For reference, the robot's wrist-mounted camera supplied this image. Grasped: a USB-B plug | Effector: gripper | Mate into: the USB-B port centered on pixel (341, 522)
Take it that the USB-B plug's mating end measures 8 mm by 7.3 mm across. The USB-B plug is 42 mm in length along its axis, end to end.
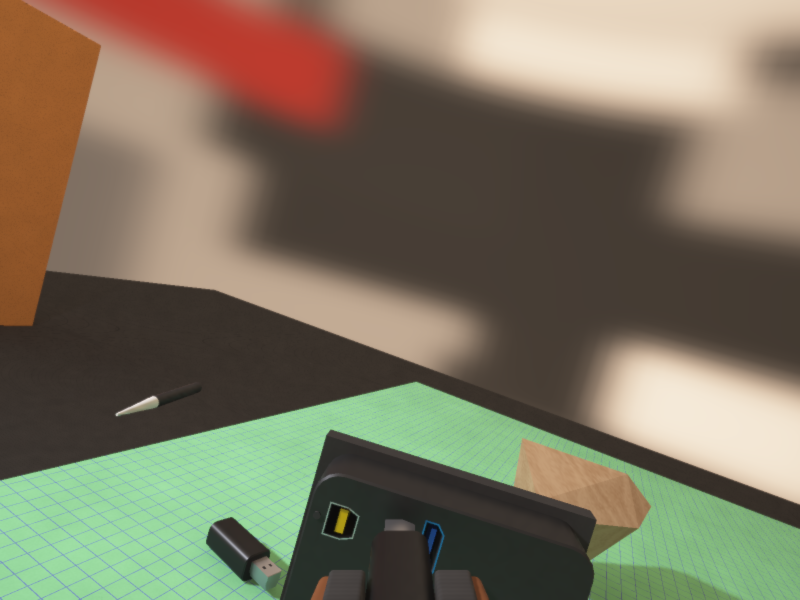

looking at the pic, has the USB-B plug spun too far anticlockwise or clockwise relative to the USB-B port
anticlockwise

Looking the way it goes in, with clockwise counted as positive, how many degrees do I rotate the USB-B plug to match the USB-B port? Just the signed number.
+16

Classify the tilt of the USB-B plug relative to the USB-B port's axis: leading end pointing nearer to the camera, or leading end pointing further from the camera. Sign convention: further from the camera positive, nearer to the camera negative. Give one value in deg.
3

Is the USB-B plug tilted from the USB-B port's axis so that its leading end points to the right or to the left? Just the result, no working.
left

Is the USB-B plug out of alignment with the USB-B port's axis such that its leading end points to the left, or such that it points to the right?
left
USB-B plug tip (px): (399, 535)
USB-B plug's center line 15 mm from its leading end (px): (399, 568)
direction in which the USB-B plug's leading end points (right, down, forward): [0.00, 0.00, 1.00]
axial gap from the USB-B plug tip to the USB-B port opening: 5 mm
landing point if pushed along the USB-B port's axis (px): (401, 525)
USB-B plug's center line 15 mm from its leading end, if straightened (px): (394, 570)
